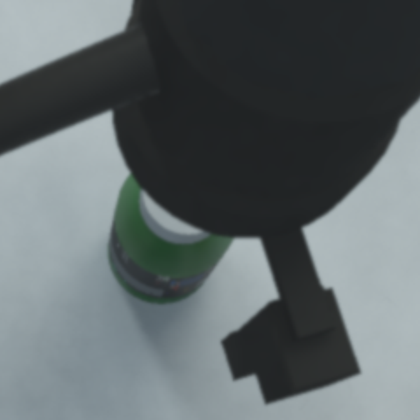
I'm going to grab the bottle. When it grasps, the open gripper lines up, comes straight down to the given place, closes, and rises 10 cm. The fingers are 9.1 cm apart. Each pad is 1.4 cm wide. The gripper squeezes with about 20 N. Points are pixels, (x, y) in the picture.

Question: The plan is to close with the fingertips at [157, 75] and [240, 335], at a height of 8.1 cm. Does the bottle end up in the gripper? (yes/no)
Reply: yes
